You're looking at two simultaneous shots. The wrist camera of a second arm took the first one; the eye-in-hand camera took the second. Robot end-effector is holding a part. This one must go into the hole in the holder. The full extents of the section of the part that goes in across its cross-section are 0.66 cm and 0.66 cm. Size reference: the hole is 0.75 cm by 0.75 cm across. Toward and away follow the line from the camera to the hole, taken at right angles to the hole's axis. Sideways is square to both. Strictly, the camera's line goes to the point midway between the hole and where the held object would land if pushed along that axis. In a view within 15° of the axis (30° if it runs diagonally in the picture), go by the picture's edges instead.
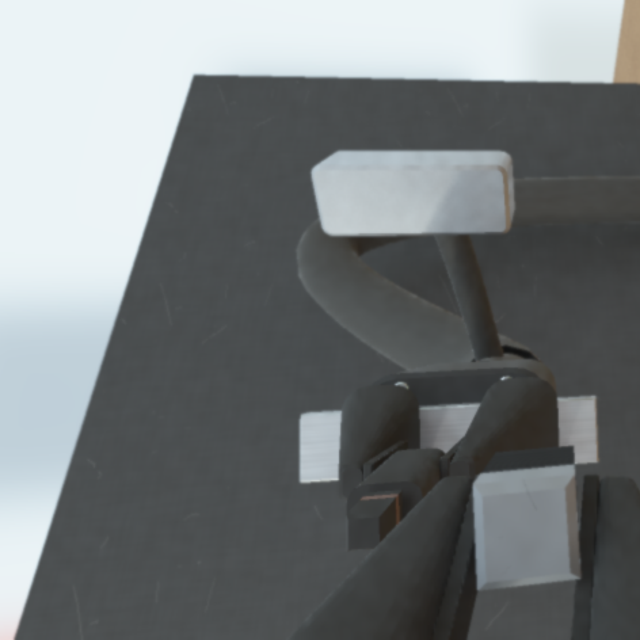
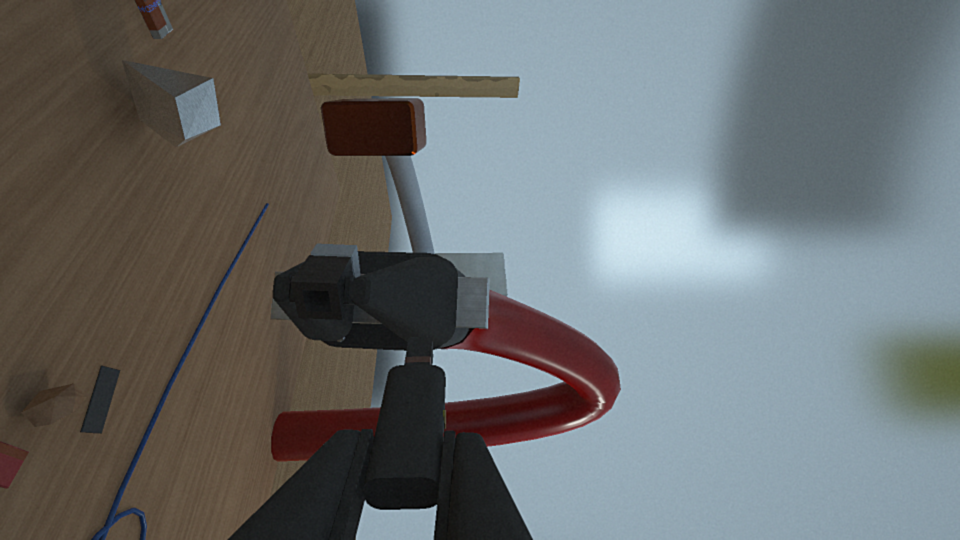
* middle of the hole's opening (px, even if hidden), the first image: (537, 488)
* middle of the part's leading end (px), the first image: (363, 533)
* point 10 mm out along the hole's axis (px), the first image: (540, 475)
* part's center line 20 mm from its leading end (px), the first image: (392, 499)
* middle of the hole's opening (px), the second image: (317, 301)
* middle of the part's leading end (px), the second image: (421, 344)
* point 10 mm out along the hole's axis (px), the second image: (305, 322)
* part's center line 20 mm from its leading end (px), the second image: (414, 396)
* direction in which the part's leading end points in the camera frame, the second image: [-0.04, -0.48, 0.87]
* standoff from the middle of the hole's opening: 9.2 mm
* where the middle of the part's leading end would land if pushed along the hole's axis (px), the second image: (425, 323)
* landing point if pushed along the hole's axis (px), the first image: (343, 551)
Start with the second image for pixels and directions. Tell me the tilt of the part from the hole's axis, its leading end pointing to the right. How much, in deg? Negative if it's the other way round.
-1
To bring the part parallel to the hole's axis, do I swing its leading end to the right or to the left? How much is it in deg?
right, 1 degree
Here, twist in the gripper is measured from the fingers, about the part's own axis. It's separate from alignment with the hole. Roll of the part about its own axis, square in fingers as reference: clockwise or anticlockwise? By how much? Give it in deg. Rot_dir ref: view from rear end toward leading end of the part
0 degrees
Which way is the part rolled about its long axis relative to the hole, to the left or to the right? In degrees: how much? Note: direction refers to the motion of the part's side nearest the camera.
left, 2 degrees
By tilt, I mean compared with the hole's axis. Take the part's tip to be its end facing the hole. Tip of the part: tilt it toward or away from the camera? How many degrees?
Toward, 3°
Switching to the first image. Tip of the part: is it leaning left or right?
Right.
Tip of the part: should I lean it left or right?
Left.
